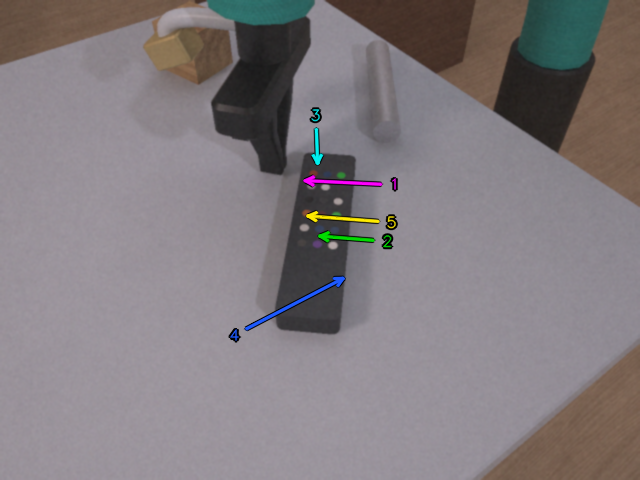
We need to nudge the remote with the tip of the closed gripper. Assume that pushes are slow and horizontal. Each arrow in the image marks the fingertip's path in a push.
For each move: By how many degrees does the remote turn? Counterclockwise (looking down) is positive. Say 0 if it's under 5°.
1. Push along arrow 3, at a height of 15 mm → 0
